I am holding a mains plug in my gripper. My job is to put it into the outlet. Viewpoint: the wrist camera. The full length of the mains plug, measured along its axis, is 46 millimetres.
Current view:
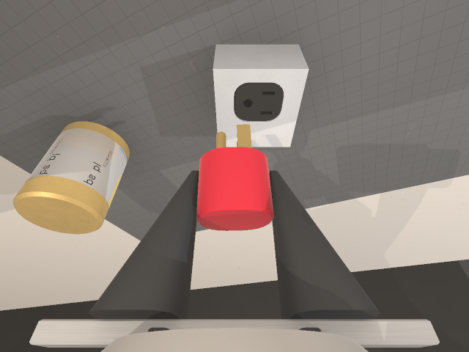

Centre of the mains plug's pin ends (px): (232, 133)
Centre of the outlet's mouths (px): (258, 103)
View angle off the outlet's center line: 33°
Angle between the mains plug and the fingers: 9°
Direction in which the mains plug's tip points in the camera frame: [-0.03, -0.86, 0.52]
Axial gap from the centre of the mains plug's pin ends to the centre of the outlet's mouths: 25.3 mm
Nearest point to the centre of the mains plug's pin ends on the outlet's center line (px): (261, 132)
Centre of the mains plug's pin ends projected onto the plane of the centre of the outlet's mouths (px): (232, 105)

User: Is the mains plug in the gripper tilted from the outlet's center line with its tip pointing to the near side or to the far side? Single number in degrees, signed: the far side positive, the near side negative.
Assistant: -9

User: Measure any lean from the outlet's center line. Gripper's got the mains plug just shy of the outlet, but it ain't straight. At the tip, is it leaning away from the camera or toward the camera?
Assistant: Toward
